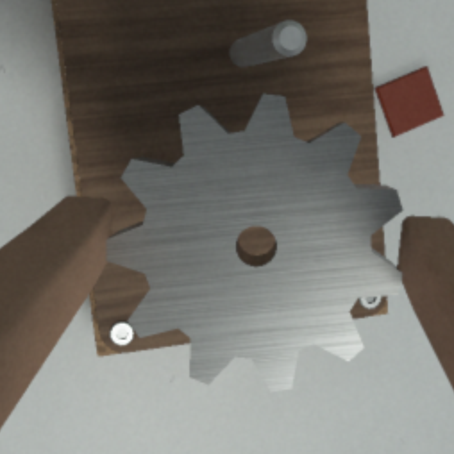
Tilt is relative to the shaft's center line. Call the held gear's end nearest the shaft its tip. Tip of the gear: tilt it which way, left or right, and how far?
12° to the left
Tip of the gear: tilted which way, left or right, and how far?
12° to the right
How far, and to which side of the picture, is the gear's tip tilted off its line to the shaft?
12° to the right
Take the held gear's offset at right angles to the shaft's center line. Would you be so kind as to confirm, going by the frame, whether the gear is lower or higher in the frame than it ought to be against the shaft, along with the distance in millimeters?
Lower, 37.7 mm
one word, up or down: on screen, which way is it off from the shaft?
down
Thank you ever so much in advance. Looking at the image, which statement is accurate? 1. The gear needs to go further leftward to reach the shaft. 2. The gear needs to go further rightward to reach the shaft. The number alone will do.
2
